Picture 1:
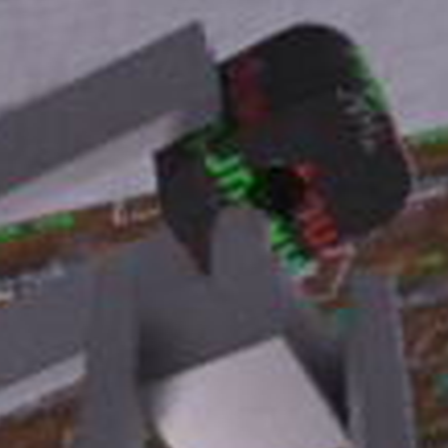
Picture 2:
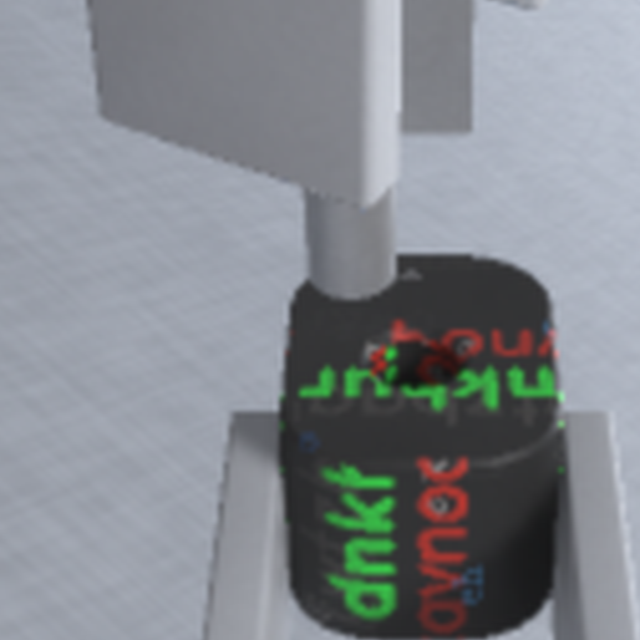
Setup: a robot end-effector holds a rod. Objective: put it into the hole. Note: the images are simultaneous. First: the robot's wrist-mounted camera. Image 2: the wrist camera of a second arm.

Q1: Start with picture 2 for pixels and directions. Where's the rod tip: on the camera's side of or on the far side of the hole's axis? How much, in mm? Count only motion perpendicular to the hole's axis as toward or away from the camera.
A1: camera's side, 4 mm
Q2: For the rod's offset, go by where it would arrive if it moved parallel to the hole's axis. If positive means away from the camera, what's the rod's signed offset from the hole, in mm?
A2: -4 mm
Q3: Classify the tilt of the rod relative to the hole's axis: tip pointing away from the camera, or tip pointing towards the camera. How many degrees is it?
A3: away, 8°
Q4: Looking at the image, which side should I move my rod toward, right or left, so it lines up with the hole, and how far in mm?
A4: Right, 5 mm
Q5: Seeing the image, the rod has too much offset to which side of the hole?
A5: The left
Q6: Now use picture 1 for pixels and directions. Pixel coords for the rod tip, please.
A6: (241, 229)
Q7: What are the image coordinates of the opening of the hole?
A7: (277, 193)
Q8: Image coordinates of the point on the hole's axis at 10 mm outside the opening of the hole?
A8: (288, 235)
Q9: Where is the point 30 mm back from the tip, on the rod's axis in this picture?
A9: (242, 395)
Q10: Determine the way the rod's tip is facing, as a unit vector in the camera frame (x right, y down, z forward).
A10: [0.00, -0.60, 0.80]
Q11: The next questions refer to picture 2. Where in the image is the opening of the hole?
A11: (415, 357)
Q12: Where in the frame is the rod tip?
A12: (351, 269)
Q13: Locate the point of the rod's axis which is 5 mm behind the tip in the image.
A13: (350, 221)
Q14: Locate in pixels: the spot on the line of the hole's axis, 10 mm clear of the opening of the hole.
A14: (414, 259)
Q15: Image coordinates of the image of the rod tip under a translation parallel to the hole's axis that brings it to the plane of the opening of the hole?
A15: (354, 386)
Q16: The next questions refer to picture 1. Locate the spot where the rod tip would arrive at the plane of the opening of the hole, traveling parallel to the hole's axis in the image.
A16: (230, 180)
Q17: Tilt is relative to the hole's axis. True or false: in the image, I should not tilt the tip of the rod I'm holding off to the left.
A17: False
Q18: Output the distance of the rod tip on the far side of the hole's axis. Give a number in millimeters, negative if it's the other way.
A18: -4
